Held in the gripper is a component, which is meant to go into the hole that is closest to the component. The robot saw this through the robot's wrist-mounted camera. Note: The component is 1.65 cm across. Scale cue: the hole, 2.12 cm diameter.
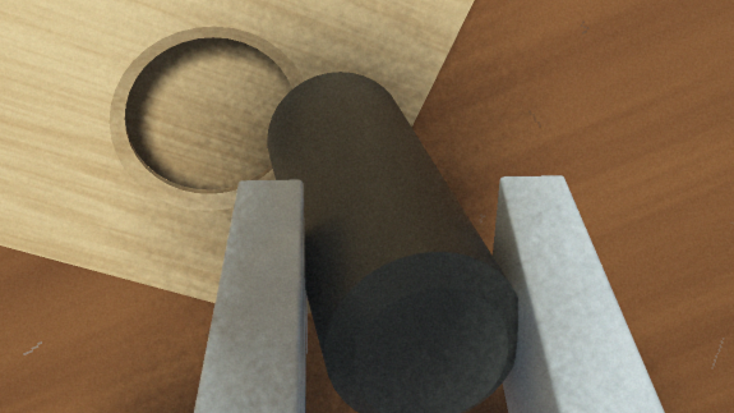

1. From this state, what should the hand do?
Tilt the component's rear end 2 deg away from the viewer, pivoting on its tip. Move the component 14 mm to the left and 3 mm toward the viewer. Then guide it straight in.
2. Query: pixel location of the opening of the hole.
(212, 122)
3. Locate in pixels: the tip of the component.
(333, 130)
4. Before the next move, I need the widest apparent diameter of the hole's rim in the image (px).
173 px
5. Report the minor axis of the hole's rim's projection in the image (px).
156 px
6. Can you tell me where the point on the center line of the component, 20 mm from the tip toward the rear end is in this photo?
(366, 206)
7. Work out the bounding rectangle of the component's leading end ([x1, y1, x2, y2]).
[282, 82, 383, 177]
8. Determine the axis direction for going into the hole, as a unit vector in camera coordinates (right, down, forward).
[-0.15, -0.40, 0.91]
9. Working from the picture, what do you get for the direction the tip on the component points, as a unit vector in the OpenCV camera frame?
[-0.16, -0.36, 0.92]
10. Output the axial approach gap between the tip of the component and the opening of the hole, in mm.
4 mm
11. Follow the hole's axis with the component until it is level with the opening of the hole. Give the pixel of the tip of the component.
(328, 117)
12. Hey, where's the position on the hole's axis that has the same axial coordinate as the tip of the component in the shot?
(214, 136)
